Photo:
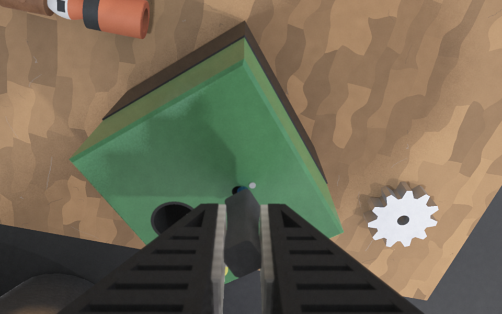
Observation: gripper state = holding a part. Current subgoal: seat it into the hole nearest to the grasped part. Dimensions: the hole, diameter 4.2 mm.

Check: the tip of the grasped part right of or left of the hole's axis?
Right
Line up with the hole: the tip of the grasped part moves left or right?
Left
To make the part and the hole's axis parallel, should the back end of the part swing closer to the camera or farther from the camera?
Farther
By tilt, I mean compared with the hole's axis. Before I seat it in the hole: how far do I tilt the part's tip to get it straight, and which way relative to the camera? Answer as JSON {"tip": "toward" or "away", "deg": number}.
{"tip": "toward", "deg": 3}
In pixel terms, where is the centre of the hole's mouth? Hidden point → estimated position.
(238, 191)
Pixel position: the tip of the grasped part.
(243, 191)
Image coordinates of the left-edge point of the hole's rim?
(231, 191)
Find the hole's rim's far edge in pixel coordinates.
(238, 197)
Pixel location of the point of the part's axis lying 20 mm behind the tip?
(242, 230)
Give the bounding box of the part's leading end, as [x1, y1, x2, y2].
[237, 186, 249, 196]
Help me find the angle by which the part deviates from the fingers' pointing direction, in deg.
4
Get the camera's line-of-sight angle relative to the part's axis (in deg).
30
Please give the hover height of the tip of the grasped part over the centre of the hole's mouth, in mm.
0
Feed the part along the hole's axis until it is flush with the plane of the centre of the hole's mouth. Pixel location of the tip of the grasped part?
(243, 190)
